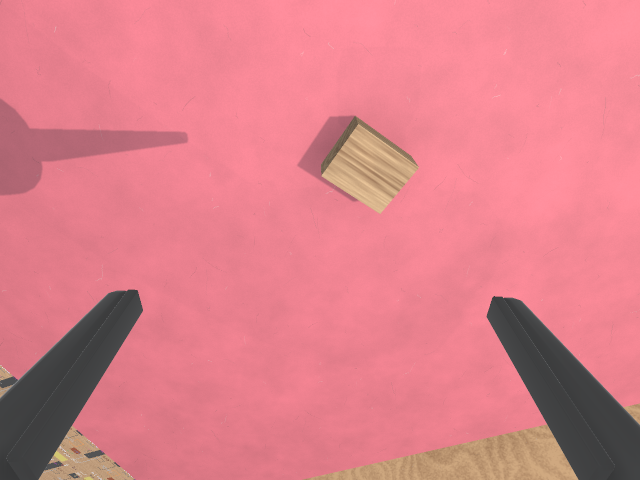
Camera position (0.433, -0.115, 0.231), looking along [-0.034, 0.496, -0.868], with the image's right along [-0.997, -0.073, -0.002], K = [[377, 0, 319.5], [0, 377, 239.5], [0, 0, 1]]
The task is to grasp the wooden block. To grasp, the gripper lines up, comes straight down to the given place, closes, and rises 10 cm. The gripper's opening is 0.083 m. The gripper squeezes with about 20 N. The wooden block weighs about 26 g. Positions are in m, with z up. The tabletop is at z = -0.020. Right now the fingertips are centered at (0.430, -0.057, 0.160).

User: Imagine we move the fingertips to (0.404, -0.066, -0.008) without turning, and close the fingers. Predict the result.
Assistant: It slips out as the fingers close.

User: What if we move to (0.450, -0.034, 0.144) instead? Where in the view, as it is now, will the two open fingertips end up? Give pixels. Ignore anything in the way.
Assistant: (108, 320) and (380, 325)

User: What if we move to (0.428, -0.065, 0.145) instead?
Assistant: (167, 240) and (483, 246)

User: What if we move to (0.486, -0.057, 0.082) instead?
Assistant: (80, 171) and (281, 175)
